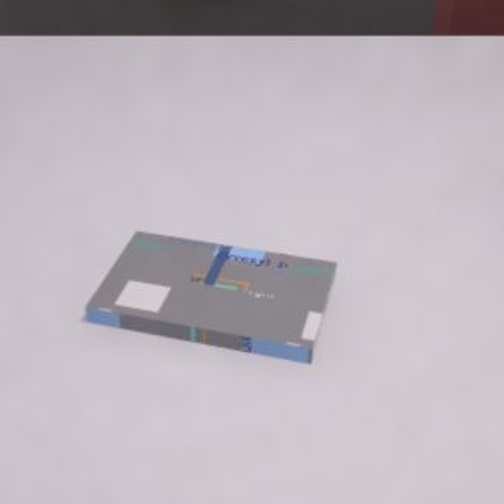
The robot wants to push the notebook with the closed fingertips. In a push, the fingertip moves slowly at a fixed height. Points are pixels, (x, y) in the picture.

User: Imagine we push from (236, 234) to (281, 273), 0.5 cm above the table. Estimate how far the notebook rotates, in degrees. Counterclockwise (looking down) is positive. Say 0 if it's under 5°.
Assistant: -17
